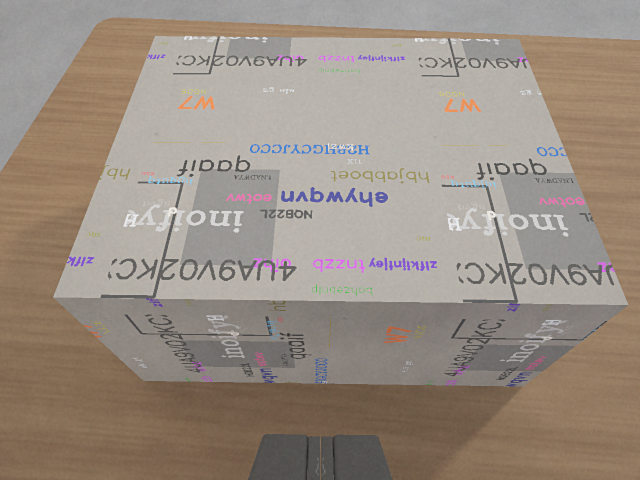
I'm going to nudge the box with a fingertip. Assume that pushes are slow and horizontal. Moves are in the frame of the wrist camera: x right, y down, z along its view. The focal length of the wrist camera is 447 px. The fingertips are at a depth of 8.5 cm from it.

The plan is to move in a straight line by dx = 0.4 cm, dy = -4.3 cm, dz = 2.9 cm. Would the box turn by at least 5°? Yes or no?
No
